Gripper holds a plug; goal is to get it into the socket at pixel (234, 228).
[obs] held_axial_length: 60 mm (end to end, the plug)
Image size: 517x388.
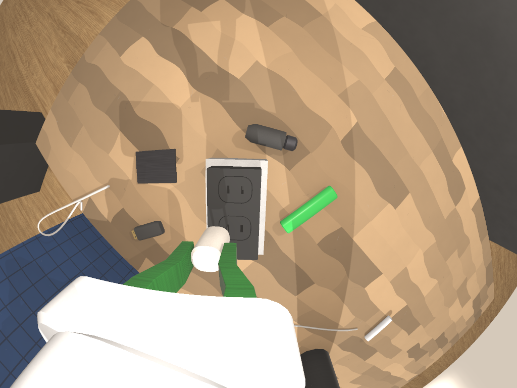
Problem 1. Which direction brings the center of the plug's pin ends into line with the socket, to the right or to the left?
right

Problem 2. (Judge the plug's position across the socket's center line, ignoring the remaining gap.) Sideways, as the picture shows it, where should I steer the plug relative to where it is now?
Further right

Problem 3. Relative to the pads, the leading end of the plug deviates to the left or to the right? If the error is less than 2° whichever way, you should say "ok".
ok

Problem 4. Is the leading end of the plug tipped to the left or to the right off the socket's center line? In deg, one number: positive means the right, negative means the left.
1

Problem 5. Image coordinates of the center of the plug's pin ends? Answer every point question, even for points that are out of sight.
(220, 228)

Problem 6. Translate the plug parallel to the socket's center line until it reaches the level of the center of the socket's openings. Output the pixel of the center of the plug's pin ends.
(220, 228)
